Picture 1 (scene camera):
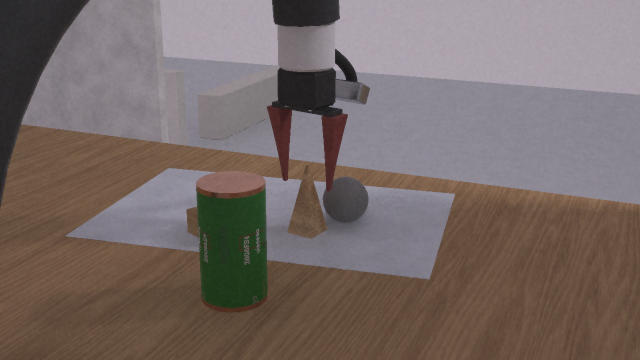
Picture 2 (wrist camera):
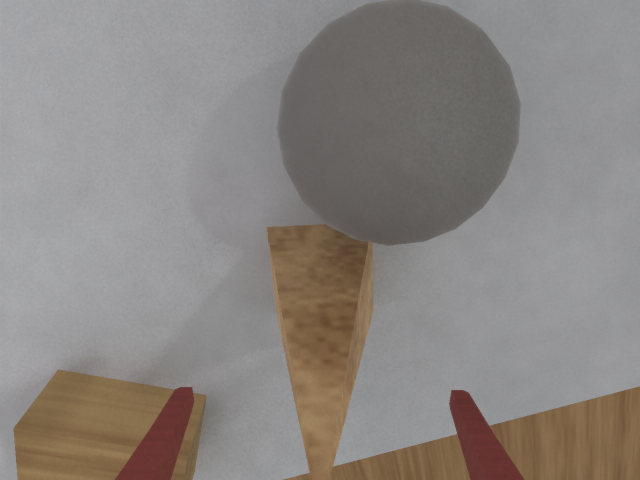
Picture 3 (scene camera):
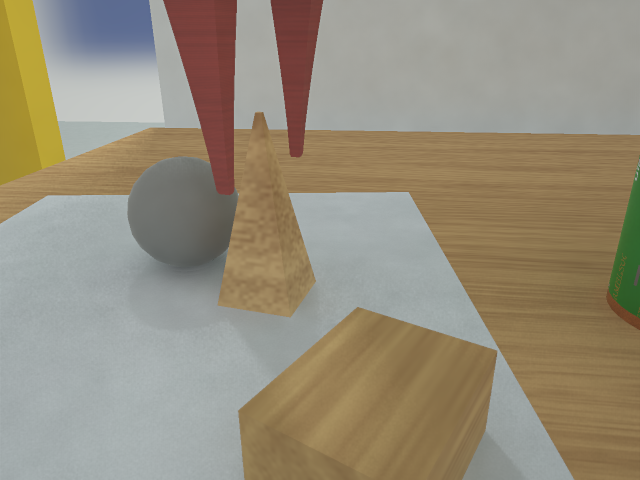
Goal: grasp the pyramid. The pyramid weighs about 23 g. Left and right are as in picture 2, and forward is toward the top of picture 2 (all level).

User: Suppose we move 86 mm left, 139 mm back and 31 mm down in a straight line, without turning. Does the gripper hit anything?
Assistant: No.
